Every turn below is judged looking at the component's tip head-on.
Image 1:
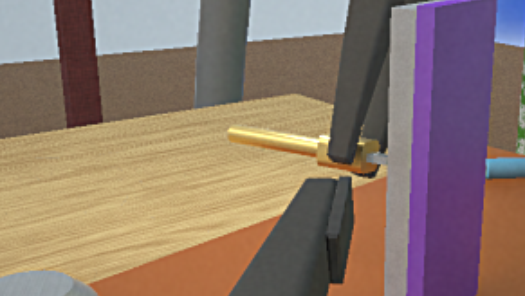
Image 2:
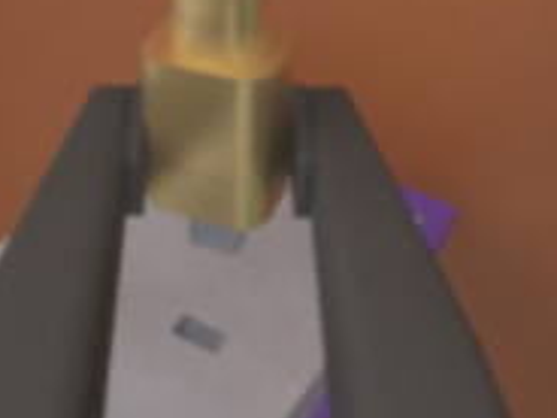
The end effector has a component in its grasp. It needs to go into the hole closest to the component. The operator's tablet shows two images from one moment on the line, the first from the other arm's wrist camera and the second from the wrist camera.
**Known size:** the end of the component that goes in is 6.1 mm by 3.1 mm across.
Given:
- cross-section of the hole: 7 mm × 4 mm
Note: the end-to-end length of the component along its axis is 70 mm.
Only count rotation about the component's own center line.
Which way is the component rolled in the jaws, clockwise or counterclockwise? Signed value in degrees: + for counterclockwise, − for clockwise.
22.1
